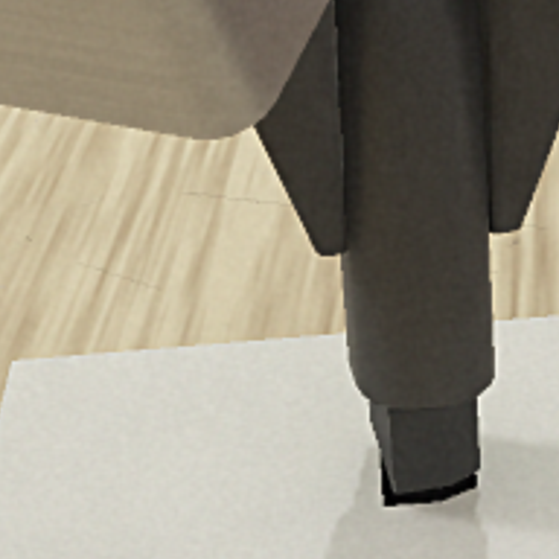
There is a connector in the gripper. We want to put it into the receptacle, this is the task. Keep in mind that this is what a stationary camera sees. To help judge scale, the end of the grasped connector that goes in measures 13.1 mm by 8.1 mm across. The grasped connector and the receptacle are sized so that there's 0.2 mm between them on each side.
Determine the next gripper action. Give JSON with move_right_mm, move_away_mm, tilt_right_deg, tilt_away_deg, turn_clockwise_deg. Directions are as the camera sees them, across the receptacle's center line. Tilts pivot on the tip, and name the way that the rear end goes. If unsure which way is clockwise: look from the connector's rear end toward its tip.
{"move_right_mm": 0.0, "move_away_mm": 0.1, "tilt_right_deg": -1, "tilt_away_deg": 1, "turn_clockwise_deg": 8}
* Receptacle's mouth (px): (427, 463)
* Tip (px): (426, 451)
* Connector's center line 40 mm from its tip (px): (401, 39)
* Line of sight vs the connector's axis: 58°
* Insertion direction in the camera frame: [0.06, 0.90, 0.42]
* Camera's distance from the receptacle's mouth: 21.3 cm
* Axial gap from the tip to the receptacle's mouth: 1 mm
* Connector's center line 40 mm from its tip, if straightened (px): (393, 36)
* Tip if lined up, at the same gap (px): (426, 451)
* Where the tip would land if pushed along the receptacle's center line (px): (427, 464)
